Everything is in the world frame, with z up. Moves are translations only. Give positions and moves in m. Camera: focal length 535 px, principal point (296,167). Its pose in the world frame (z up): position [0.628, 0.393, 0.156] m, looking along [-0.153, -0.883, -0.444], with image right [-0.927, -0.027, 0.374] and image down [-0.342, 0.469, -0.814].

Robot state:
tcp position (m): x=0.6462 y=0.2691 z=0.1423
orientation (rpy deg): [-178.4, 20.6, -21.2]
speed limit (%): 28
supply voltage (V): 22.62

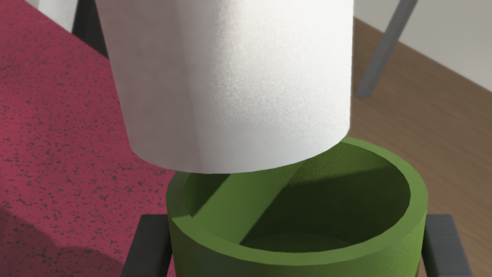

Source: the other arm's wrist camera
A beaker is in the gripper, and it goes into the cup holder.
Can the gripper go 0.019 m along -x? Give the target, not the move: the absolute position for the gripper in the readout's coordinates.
x=0.6272 y=0.2691 z=0.1423
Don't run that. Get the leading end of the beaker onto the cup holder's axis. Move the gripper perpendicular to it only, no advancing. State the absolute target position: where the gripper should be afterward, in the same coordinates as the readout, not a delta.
x=0.6330 y=0.2742 z=0.1476
